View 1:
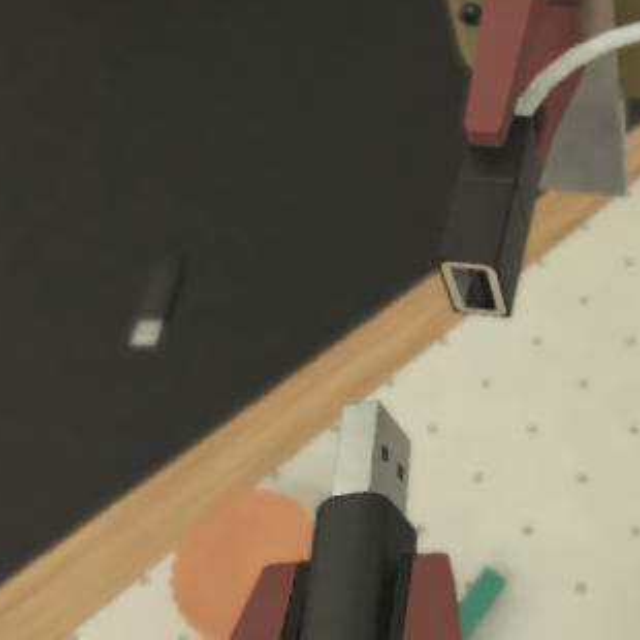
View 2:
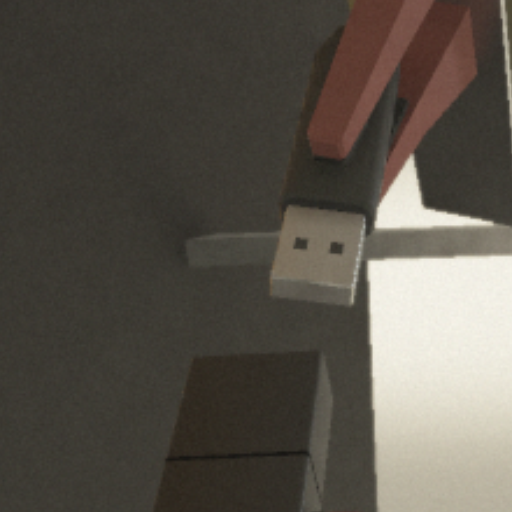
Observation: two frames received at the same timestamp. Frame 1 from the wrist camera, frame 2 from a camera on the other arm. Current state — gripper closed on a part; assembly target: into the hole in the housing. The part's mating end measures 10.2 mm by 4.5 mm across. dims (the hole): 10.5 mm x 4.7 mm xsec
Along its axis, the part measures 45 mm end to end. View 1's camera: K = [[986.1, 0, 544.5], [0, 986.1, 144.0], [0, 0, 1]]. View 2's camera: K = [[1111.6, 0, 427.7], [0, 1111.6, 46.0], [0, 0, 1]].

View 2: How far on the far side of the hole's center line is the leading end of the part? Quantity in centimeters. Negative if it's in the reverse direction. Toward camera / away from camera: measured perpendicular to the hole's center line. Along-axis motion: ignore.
0.6
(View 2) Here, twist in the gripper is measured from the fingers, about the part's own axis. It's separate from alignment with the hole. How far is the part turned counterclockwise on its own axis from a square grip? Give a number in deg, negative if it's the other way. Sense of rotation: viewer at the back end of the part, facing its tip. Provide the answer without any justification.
10.3
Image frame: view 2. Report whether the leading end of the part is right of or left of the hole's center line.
right
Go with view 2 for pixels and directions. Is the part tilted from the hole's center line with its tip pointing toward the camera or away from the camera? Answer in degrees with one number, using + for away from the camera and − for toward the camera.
13.1
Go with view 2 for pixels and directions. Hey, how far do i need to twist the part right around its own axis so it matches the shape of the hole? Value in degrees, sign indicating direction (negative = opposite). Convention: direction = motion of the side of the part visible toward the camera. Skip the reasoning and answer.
-10.3
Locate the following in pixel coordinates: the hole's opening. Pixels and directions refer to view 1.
[474, 289]
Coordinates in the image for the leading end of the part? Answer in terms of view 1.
[378, 422]
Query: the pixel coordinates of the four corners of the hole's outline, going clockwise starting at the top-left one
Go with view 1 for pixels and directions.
[449, 266], [486, 269], [498, 311], [463, 307]
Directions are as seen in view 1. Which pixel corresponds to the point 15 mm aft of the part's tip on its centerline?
[365, 552]
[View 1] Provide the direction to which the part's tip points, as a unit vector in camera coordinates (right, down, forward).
[-0.03, -0.71, 0.70]
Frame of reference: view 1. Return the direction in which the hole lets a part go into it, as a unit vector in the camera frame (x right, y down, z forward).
[0.17, -0.78, 0.60]
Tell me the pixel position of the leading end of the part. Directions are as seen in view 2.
[311, 292]
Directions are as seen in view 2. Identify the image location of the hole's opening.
[263, 380]
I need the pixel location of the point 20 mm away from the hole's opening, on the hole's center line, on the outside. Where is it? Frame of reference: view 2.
[287, 249]
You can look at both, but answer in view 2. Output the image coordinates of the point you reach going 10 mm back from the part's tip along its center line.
[325, 226]
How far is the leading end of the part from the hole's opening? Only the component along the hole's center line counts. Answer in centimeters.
2.0 cm
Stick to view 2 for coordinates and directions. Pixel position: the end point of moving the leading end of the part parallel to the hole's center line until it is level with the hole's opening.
[291, 423]
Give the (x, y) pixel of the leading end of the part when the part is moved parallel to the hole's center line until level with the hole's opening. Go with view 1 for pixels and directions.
[419, 276]
